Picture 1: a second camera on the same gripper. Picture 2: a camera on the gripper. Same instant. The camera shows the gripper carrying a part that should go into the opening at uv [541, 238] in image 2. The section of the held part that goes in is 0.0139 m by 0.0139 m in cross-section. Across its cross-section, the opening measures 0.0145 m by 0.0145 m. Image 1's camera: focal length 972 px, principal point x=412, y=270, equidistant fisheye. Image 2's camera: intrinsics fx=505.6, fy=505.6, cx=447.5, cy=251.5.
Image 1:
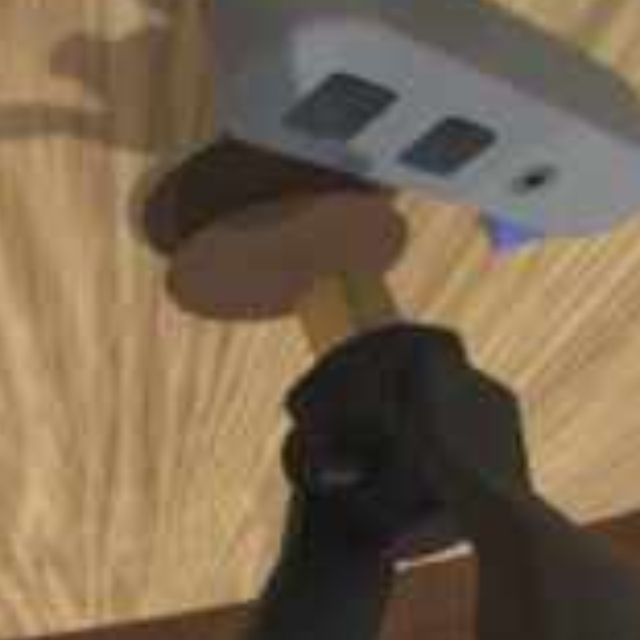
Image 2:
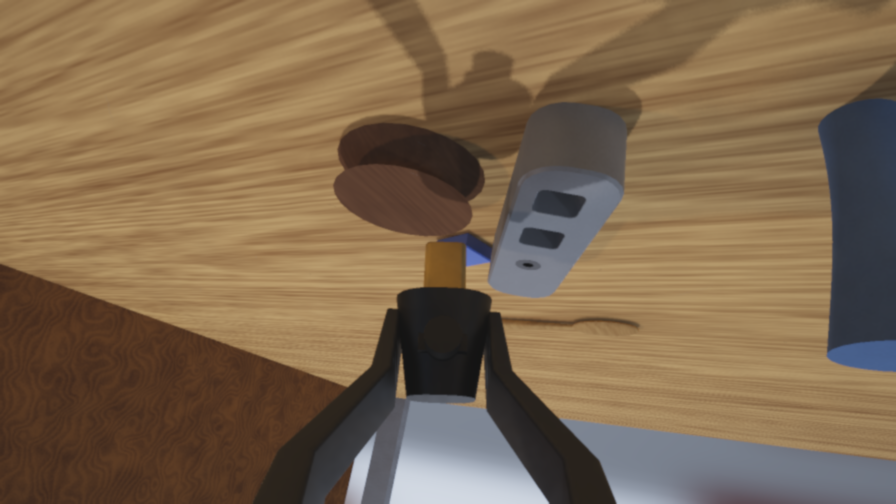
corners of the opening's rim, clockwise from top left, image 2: x=524, y=226, x=566, y=233, x=556, y=250, x=517, y=243
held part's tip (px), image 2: x=445, y=249
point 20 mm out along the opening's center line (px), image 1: x=483, y=245
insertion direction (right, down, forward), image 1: [-0.27, -0.86, 0.43]
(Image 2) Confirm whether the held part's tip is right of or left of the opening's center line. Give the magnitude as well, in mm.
left, 32.4 mm
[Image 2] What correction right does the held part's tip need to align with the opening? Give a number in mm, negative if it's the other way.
32.4
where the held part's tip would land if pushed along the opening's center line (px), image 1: x=324, y=241
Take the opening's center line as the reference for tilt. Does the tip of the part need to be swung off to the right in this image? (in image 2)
Yes.
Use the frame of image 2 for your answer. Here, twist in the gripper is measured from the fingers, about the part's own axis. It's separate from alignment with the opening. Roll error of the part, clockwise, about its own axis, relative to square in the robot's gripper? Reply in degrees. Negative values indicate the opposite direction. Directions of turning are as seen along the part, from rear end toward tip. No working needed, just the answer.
0.0
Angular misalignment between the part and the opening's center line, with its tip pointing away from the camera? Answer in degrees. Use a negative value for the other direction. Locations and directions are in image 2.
-0.5
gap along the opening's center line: 11.0 mm
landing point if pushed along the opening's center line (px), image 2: x=451, y=221
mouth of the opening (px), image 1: x=447, y=148
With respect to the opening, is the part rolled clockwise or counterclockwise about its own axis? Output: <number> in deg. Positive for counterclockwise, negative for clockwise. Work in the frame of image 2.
1.0
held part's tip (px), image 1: x=338, y=291
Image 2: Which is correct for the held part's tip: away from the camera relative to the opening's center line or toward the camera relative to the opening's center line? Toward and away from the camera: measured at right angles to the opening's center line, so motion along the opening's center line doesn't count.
toward
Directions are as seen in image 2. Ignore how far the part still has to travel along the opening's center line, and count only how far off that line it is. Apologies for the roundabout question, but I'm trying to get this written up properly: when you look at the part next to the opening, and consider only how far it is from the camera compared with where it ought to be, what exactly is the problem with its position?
It's too close to the camera
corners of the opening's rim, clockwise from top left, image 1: x=390, y=161, x=449, y=114, x=503, y=135, x=445, y=179
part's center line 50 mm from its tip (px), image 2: x=440, y=397
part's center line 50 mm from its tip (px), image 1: x=442, y=530
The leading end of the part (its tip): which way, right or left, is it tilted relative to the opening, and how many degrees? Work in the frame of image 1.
Left, 6.8°
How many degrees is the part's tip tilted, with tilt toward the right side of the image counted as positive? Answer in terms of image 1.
-6.8°
